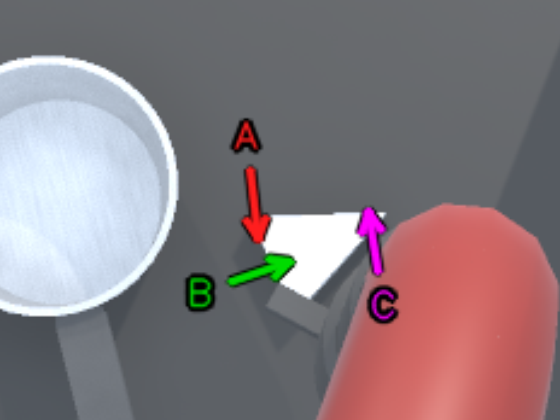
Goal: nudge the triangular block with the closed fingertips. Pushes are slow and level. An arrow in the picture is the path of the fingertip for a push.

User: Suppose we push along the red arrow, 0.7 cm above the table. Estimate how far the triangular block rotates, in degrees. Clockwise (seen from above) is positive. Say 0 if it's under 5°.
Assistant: -20
